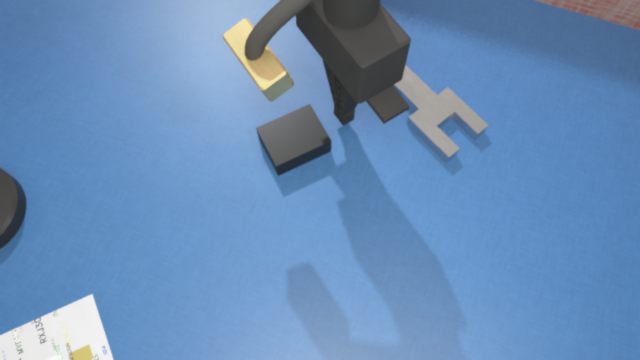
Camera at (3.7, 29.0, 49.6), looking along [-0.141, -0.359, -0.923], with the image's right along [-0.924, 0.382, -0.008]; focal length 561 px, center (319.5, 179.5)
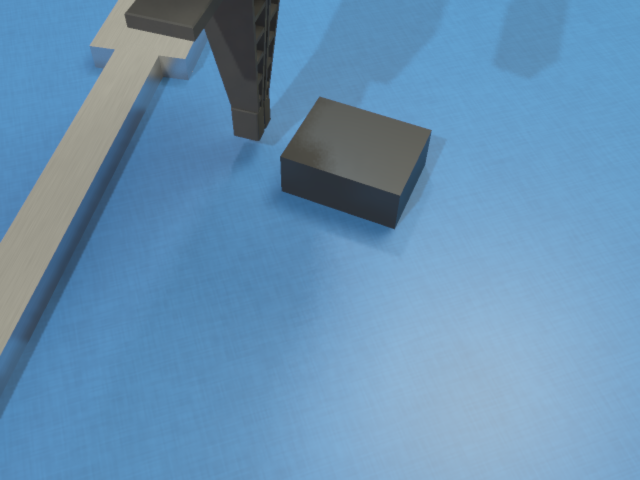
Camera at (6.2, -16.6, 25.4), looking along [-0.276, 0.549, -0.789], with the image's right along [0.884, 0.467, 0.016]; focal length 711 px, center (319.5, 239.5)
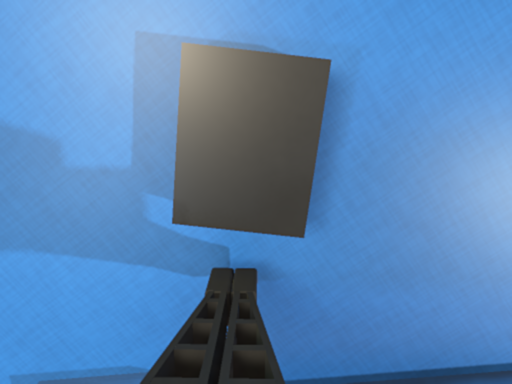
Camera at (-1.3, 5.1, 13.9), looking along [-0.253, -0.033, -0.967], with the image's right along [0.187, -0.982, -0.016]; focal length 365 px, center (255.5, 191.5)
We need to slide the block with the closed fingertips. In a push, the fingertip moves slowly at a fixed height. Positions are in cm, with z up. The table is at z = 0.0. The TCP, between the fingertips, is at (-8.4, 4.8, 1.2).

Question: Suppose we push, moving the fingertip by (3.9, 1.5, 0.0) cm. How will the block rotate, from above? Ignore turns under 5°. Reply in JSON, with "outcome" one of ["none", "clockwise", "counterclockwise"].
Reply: {"outcome": "clockwise"}

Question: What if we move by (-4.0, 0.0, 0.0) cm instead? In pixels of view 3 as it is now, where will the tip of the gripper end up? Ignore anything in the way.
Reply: (217, 369)
